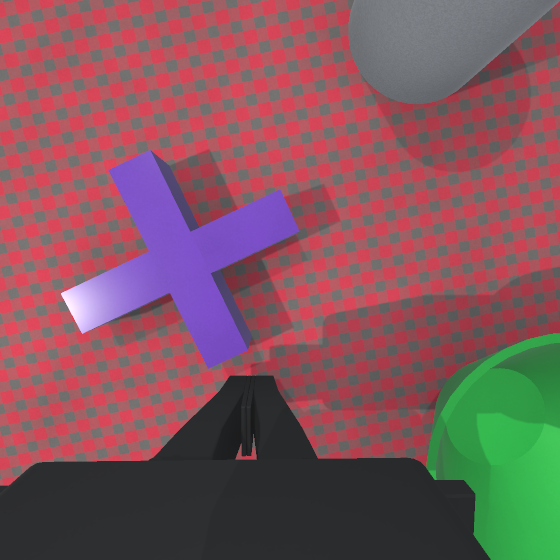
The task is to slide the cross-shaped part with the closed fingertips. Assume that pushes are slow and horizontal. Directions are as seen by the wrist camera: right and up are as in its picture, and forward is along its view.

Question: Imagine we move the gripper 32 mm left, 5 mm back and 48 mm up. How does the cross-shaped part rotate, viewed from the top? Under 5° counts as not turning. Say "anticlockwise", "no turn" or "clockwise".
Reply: clockwise
